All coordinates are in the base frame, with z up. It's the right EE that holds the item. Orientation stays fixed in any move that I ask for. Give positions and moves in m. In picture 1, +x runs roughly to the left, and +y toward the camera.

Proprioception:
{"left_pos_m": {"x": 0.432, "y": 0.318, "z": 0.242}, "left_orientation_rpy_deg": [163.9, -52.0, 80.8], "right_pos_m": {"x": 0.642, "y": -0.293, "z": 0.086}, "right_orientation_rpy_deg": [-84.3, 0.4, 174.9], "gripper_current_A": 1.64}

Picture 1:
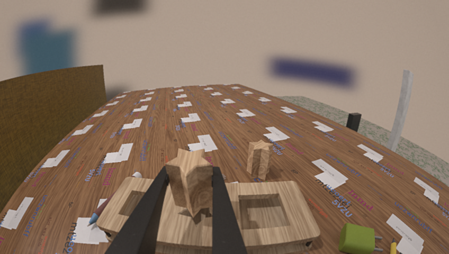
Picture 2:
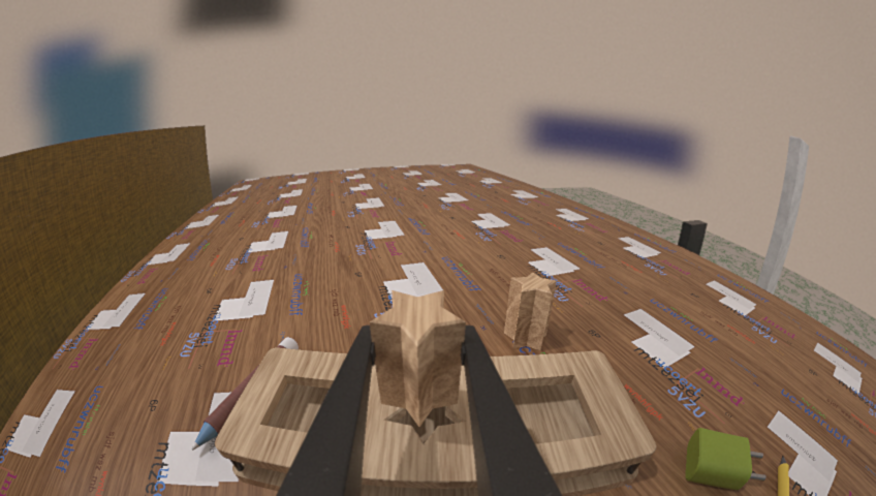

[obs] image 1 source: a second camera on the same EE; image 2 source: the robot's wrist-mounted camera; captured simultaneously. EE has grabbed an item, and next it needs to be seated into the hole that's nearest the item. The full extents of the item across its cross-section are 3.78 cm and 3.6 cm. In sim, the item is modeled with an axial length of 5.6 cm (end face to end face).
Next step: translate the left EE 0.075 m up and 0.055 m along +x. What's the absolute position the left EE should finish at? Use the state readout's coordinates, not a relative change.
{"x": 0.487, "y": 0.318, "z": 0.317}
